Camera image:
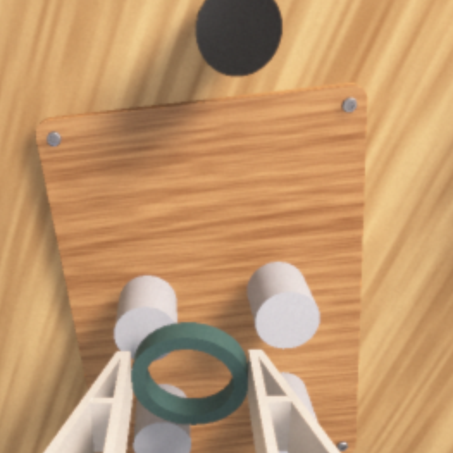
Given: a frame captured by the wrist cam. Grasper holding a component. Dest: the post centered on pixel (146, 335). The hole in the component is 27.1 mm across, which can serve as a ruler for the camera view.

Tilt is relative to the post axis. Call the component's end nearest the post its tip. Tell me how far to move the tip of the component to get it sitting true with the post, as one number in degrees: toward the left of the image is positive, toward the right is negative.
6°
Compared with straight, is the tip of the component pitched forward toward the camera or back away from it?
The tip is pitched forward toward the camera.
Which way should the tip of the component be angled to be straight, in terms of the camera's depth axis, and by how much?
Away from the camera, 9°
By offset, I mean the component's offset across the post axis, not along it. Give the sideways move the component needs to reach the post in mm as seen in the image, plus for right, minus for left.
-13.8 mm
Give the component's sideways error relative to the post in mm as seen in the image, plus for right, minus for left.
+13.8 mm
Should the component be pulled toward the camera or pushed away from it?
pulled
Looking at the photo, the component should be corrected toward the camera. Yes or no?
Yes
